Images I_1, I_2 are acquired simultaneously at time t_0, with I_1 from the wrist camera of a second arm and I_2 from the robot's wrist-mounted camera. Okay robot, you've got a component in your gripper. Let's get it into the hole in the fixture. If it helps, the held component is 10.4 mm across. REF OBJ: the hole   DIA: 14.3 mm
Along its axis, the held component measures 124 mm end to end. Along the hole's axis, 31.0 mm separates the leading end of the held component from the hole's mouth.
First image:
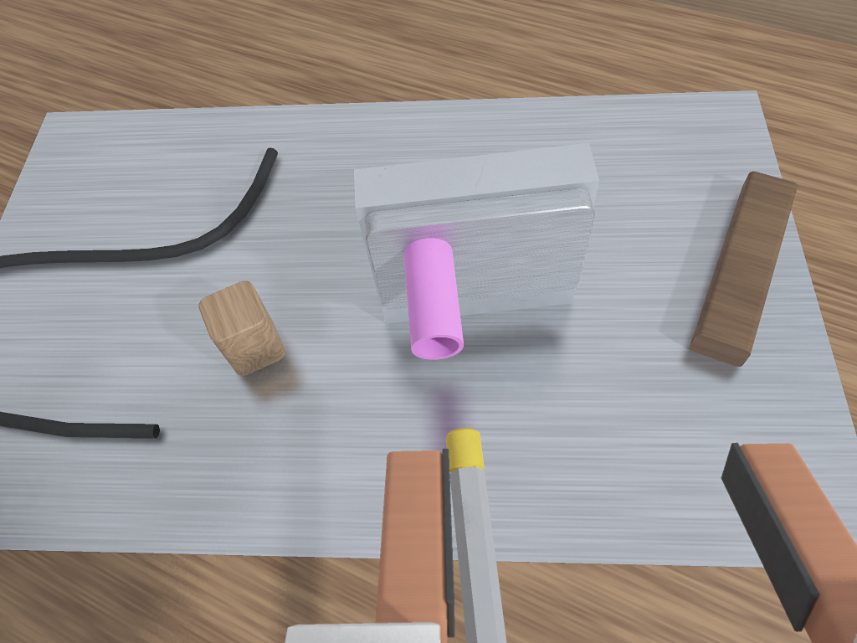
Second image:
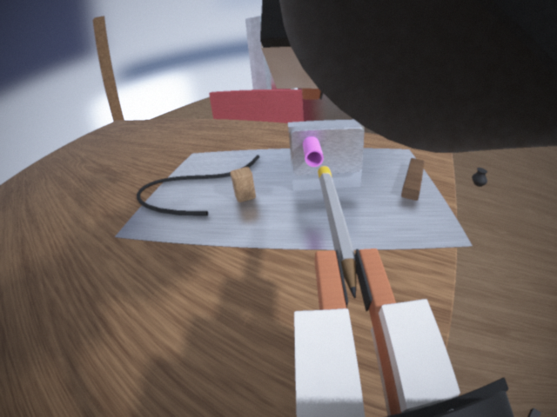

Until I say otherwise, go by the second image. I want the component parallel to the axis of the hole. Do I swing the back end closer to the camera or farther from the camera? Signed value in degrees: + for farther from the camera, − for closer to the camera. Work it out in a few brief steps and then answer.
If it were straight, the component would be seen about 28° from end-on
It's seen about 28° from end-on
Its back end leans 28 - 28 = 0°
Answer: 0
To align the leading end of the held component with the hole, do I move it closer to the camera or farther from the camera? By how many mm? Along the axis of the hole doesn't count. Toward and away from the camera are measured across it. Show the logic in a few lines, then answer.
The second image: leading end at (323, 171), hole at (314, 158)
The first image: leading end at (462, 432), hole at (437, 347)
Let g be the gap along the axis, d the offset away from the second image's camera, and s the offset to the right in the second image
s ≈ 5.3 mm
In the second image it looks 11.9 mm out along the axis: 0.41 g + 0.91 d - 0.02 s = 11.9
In the first image it looks 26.5 mm out along the axis: 0.89 g + 0.45 d - 0.1 s = 26.5
Solving: g = 30.7 mm, d = -0.6 mm
Answer: Farther, 0.6 mm
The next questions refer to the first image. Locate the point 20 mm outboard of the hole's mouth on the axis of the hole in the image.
(443, 403)
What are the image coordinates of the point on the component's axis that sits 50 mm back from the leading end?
(482, 609)
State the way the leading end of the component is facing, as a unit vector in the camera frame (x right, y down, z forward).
[-0.08, -0.86, 0.50]
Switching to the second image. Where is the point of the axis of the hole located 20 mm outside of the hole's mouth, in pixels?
(316, 167)
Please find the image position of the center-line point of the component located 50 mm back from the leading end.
(332, 205)
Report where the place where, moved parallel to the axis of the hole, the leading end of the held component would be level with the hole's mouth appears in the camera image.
(319, 156)
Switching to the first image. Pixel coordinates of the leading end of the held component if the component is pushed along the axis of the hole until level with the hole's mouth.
(452, 343)
